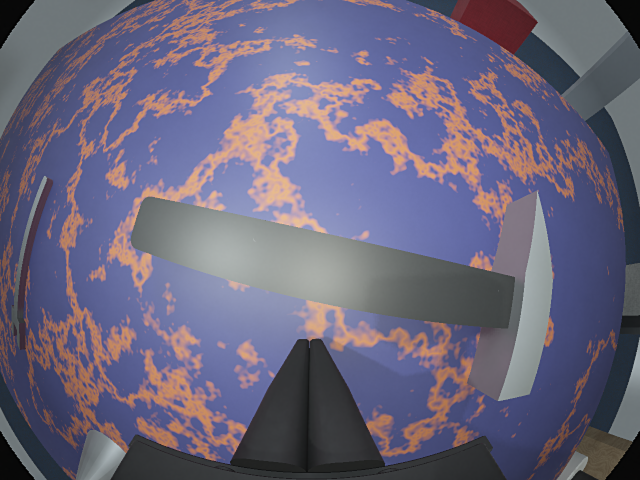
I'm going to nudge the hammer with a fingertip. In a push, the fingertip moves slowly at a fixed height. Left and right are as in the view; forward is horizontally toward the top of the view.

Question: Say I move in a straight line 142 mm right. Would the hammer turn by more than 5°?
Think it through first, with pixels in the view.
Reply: The push goes from (309, 346) to (529, 316).
In the view, it goes mostly right.
The center of mass is at (505, 309). Projected to the push's height, it's at (495, 308).
The push's line passes below the center of mass.
Pushing right, below the center of mass, turns it counterclockwise.
Answer: Yes
